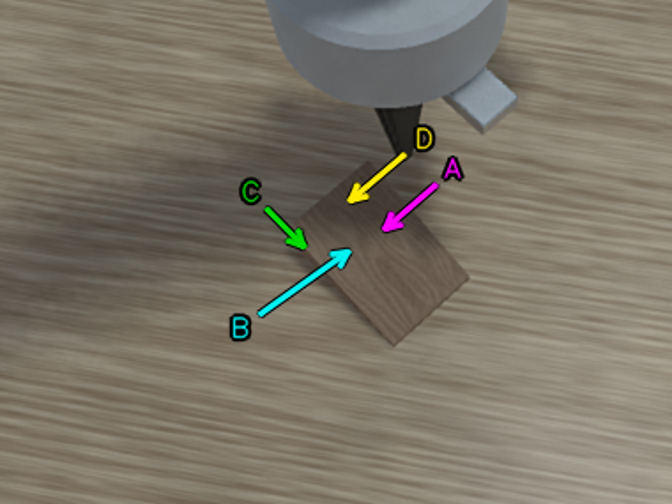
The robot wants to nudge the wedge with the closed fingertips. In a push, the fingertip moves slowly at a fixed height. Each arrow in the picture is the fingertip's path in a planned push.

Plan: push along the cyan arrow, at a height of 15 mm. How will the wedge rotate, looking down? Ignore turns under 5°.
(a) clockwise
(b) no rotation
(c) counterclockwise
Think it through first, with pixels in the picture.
The push goes from [260, 313] to [347, 252].
In the picture, it goes mostly right.
The center of mass is at [368, 244]. Projected to the push's height, it's at [367, 238].
The push's line passes through the center of mass.
Pushing right, through the center of mass, slides it with almost no turn.
Answer: b
